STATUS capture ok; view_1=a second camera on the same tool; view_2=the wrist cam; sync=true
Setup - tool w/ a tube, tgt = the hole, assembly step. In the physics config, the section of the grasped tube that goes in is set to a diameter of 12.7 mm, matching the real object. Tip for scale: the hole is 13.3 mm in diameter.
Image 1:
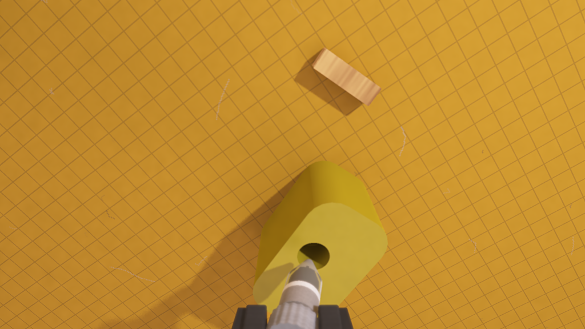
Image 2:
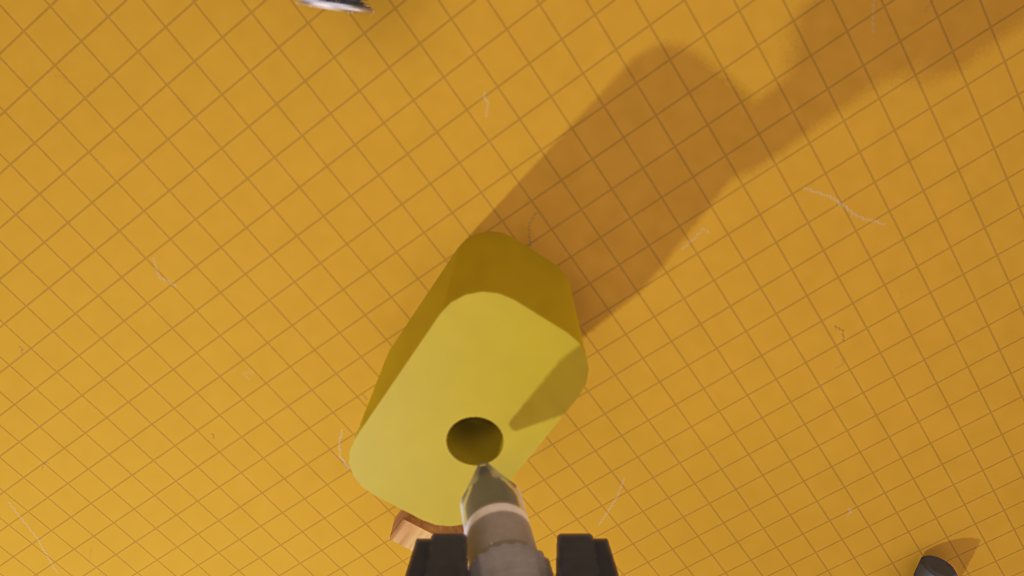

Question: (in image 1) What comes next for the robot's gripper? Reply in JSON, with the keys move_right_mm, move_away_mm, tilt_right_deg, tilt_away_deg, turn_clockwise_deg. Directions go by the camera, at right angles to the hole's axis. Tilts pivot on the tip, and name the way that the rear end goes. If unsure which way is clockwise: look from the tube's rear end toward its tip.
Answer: {"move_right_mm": 2.1, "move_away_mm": 2.4, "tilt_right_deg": 10, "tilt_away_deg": 1, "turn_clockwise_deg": 0}

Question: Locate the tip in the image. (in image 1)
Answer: [308, 262]

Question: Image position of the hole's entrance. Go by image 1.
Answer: [313, 256]

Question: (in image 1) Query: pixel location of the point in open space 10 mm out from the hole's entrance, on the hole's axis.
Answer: [314, 272]

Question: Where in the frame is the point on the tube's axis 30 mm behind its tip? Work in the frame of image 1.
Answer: [295, 320]

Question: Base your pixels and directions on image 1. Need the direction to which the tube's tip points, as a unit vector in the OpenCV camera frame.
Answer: [0.18, -0.35, 0.92]

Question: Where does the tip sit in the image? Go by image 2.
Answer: [483, 468]

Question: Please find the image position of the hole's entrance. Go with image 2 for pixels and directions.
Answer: [475, 441]

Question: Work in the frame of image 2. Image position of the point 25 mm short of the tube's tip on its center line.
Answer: [502, 551]

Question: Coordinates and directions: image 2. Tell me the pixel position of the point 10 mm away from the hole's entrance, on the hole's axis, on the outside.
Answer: [472, 468]

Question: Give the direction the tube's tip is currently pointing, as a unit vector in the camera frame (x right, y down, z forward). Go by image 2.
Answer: [-0.18, -0.37, 0.91]

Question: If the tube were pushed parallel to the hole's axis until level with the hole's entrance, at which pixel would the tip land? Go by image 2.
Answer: [484, 449]

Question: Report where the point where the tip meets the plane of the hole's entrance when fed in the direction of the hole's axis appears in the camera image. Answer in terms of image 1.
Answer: [308, 252]

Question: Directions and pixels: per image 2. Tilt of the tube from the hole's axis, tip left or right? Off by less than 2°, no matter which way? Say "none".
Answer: Left

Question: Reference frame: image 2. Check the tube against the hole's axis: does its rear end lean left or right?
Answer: Right

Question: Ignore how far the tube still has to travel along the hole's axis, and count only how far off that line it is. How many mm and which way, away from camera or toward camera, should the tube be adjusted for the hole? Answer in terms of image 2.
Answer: 2.0 mm toward the camera.

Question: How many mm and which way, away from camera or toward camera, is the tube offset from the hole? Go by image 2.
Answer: 2.0 mm away from the camera.
